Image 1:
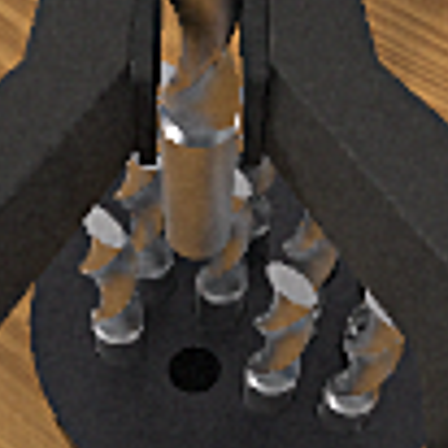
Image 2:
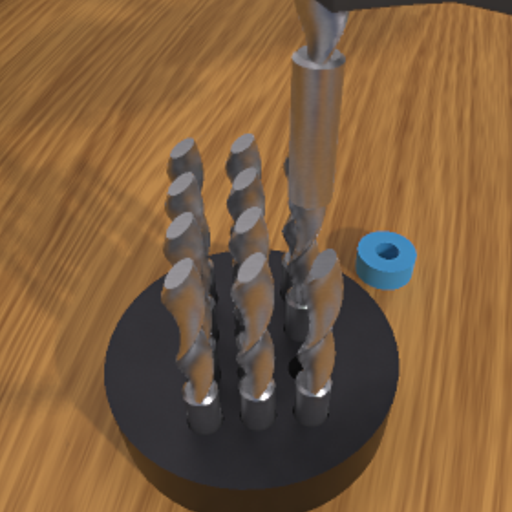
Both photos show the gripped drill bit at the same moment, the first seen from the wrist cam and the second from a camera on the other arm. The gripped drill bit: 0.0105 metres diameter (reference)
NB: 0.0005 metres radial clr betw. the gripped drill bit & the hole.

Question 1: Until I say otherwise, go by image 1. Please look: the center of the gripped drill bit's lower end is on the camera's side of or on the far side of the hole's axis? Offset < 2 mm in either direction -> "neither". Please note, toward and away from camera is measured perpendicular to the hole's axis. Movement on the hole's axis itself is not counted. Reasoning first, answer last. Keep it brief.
Image 1: bottom at (197, 232), hole at (194, 369)
Image 2: bottom at (310, 197), hole at (305, 368)
Let g be the gap along the axis, d the offset away from image 1's camera, and s the offset to the right in image 1
s ≈ 0.3 mm
In image 1 it looks 23.1 mm out along the axis: 0.3 g + 0.95 d = 23.1
In image 2 it looks 40.8 mm out along the axis: 0.57 g - 0.39 d + 0.72 s = 40.8
Solving: g = 72.2 mm, d = 1.5 mm
Answer: neither

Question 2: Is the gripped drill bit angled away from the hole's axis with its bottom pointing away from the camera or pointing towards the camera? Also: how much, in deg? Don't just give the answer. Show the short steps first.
Bottom at (197, 232)
50 mm back along its center line: (200, 67)
If it were straight, that would be at (200, 67)
The difference has a component of 0.0 px away from the camera
At about 6.5 px/mm, that's 0.0 / 6.5 = 0.0 mm
Its rear end leans asin(0.0 / 50) = 0° that way
Answer: 0 deg
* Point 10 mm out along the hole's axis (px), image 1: (194, 356)
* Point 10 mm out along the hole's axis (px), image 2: (306, 349)
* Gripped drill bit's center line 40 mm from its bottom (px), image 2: (319, 50)
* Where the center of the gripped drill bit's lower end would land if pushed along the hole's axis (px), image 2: (300, 368)
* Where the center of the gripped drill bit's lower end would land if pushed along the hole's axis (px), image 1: (196, 363)

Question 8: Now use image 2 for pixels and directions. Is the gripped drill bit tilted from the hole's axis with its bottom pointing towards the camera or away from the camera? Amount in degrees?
0 deg
